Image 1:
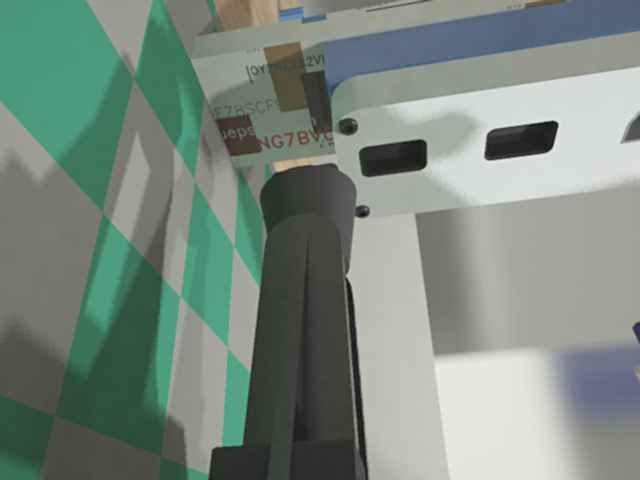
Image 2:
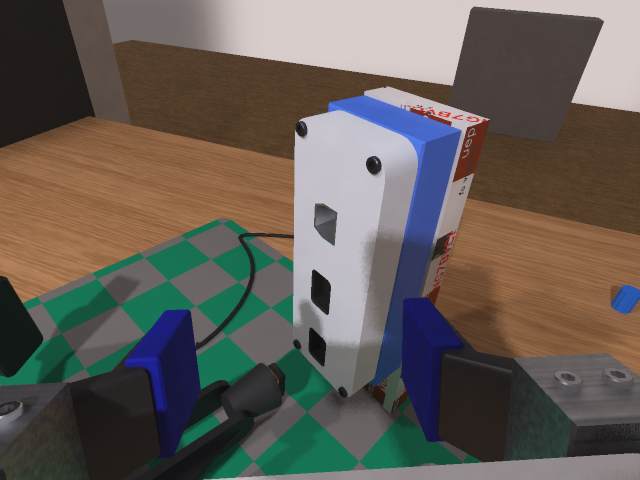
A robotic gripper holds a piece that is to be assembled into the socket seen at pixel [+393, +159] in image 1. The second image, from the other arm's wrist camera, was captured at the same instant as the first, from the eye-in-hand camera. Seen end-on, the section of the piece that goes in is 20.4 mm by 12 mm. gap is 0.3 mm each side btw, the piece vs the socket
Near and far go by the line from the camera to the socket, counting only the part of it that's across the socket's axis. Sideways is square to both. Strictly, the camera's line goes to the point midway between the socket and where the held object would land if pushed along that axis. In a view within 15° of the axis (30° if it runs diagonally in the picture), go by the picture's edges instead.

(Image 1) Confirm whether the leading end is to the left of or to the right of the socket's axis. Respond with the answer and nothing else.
left

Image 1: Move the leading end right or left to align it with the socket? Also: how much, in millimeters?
right, 28.2 mm

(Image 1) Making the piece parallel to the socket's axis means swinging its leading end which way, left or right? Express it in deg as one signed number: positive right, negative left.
2

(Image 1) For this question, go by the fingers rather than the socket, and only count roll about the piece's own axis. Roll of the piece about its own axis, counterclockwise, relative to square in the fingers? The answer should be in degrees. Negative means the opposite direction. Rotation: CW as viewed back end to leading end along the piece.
0

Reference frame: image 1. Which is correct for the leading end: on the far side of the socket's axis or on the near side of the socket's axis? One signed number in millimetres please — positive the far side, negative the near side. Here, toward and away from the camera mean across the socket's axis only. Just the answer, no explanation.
-10.7

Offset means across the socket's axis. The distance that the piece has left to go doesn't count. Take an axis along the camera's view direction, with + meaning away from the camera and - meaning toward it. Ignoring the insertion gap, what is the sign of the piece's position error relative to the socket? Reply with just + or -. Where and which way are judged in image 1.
-

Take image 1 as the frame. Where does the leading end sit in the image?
(307, 180)

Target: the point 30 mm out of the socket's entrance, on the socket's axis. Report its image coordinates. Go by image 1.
(404, 226)

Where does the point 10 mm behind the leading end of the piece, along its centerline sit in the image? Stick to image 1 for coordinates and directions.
(308, 204)

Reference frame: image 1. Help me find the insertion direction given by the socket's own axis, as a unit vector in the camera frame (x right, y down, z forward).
[-0.02, -0.78, 0.62]

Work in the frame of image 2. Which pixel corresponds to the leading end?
(279, 378)

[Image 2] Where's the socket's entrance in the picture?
(316, 347)

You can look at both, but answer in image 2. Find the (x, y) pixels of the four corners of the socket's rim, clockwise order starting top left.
(310, 327), (325, 341), (323, 366), (309, 352)

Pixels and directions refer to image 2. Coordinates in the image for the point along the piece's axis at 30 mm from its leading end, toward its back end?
(234, 405)

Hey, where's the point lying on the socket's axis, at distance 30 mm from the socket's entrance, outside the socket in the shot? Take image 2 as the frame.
(272, 375)

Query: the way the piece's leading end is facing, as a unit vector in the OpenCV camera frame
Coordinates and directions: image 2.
[0.77, -0.31, 0.56]

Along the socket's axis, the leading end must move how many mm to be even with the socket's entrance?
17.4 mm

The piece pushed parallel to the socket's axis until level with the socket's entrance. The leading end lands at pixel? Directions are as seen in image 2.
(302, 363)

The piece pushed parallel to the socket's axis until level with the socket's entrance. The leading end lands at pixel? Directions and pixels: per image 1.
(307, 143)
